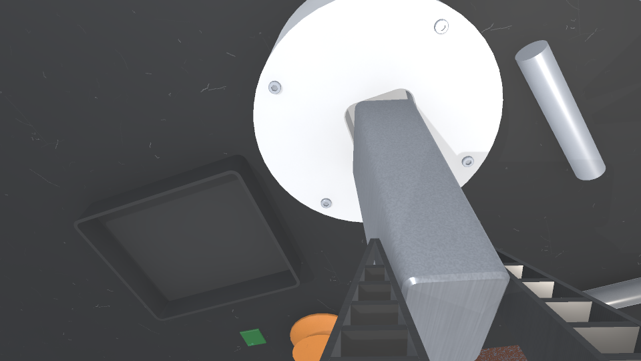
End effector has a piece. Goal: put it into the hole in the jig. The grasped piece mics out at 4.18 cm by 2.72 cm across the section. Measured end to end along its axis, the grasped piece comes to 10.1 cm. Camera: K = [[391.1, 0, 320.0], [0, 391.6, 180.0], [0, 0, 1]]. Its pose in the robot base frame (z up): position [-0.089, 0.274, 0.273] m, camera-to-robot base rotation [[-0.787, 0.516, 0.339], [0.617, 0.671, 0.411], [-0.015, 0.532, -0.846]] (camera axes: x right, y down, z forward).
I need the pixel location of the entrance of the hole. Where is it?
(388, 141)
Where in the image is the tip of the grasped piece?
(381, 139)
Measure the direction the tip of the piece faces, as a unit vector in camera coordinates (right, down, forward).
[-0.05, -0.60, 0.80]
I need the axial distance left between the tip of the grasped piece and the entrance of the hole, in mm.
2 mm
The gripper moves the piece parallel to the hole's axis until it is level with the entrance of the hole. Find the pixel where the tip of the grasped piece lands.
(380, 136)
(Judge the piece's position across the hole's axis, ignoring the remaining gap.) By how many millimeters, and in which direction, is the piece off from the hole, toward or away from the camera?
3 mm toward the camera
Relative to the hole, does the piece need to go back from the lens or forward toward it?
Back from the lens, 3 mm.
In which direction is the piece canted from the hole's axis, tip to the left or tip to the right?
Left
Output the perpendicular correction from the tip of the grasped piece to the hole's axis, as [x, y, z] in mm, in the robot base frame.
[-1.7, 4.2, 0.0]
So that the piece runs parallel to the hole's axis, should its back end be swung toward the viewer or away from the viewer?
Toward
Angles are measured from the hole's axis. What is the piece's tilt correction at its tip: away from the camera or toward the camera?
The tip needs 5° away from the camera.
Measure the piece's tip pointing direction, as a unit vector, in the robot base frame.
[0.00, -0.10, -0.99]
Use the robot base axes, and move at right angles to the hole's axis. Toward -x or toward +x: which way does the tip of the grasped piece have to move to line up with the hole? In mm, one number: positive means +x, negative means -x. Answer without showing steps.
-2
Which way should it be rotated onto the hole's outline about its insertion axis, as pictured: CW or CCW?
CCW
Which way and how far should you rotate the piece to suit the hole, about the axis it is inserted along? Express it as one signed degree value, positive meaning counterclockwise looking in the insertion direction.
+19°
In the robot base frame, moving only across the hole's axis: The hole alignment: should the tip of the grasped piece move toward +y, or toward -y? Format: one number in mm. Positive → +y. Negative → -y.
4
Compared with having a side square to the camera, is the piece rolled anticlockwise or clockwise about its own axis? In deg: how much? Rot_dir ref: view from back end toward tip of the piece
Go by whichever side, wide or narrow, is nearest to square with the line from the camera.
Clockwise, 20°
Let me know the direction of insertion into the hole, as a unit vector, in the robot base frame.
[0.00, 0.00, -1.00]
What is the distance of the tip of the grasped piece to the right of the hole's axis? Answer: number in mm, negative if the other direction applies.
-3
